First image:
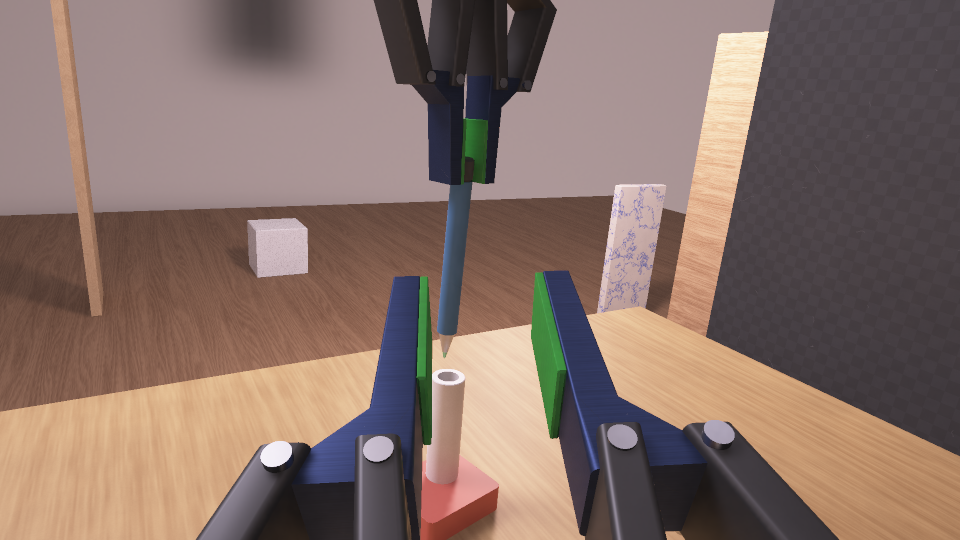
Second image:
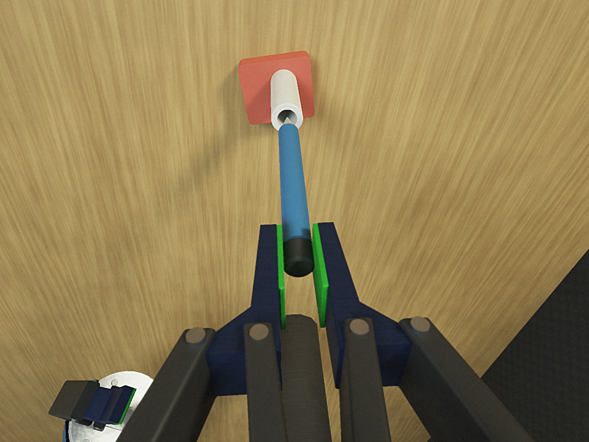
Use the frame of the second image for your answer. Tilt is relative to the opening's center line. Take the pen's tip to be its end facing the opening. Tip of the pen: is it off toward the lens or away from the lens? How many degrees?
Toward the lens, 3°

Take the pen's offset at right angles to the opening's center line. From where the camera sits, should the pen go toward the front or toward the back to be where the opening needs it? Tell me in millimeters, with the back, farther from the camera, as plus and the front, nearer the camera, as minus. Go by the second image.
+4.6 mm
